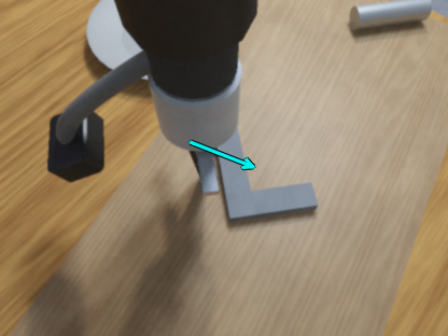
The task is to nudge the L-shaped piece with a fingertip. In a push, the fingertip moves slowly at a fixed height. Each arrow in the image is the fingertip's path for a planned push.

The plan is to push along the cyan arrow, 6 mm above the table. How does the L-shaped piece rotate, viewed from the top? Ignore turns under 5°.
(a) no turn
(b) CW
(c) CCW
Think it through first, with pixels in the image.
The push goes from (190, 142) to (252, 166).
In the image, it goes mostly right.
The center of mass is at (252, 182).
The push's line passes above the center of mass.
Pushing right, above the center of mass, turns it clockwise.
Answer: b
